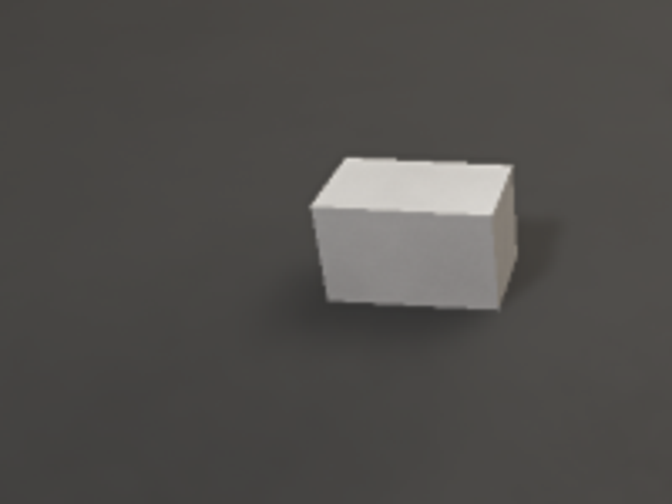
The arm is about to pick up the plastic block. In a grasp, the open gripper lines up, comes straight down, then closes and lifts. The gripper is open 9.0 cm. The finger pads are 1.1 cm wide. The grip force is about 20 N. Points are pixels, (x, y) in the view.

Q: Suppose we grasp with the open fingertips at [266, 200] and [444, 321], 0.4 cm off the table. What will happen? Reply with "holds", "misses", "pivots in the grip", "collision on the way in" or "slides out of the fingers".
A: slides out of the fingers
